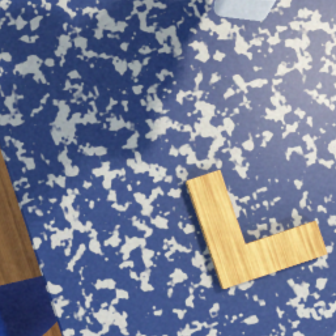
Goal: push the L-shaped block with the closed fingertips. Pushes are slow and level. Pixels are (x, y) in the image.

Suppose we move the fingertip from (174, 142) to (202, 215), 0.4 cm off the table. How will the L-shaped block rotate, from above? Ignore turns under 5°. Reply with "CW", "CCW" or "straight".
CCW
